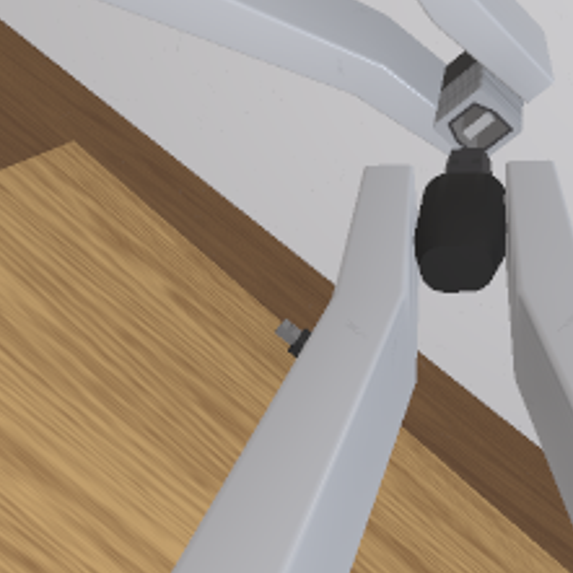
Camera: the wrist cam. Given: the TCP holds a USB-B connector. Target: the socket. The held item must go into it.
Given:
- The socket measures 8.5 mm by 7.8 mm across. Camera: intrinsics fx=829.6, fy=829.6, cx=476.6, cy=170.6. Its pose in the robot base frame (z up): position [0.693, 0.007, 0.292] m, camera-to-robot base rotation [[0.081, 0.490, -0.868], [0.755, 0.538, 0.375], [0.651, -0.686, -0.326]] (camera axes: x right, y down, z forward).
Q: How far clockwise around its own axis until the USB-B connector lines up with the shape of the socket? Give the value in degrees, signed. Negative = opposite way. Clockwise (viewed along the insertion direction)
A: -39
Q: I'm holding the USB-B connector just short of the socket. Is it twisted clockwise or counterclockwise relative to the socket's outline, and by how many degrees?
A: Clockwise, 39 degrees.
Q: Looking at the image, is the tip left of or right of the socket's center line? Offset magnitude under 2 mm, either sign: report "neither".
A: neither
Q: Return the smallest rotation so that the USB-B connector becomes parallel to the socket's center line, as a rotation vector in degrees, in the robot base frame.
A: [1, 7, 5]
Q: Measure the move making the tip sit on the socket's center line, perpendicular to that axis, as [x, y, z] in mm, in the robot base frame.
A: [0.1, 0.4, 0.7]
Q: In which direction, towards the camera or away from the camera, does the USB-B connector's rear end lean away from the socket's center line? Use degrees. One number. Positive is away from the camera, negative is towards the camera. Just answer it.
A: -8
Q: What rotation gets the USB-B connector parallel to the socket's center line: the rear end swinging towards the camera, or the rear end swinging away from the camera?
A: Away
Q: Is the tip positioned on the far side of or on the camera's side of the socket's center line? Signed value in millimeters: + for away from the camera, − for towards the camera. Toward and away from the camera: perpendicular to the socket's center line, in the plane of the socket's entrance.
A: 0.4
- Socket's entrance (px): (477, 128)
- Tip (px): (469, 166)
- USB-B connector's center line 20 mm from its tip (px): (462, 222)
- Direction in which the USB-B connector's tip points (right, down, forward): [0.04, -0.44, 0.90]
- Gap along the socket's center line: 12.2 mm
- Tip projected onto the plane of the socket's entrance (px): (473, 129)
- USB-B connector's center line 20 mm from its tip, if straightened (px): (459, 238)
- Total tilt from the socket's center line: 8°
